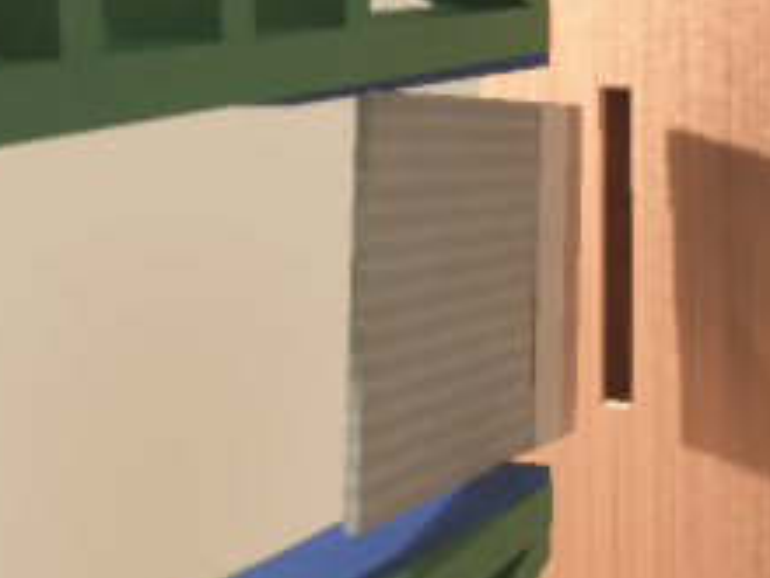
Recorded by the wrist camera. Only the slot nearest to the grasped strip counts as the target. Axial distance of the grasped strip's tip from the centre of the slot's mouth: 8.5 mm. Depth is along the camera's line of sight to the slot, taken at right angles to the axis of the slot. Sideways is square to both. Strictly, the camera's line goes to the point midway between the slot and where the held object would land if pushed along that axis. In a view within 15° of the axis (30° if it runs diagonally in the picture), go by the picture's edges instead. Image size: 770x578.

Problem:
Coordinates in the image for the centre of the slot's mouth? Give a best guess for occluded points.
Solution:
(616, 246)

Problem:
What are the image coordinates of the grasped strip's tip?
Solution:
(570, 266)

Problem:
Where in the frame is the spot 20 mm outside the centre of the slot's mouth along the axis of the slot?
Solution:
(496, 293)

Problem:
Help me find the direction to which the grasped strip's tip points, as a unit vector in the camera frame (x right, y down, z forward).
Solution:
[0.26, 0.09, 0.96]

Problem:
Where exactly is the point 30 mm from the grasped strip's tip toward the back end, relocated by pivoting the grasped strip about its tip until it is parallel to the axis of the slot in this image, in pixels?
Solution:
(351, 351)

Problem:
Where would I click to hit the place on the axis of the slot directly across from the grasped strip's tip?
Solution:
(569, 265)

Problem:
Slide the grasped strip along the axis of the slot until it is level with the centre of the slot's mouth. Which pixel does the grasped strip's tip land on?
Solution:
(617, 247)

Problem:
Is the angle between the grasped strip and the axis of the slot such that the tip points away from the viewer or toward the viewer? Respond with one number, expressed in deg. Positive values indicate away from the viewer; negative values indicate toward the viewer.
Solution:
8

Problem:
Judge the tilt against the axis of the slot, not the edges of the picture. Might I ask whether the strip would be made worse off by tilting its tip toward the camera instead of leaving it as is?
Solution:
No

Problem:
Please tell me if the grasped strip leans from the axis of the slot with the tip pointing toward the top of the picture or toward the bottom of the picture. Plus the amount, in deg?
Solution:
down, 2°

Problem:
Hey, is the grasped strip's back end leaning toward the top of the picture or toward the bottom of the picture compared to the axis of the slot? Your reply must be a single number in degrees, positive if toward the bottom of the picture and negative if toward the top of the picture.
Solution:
-2
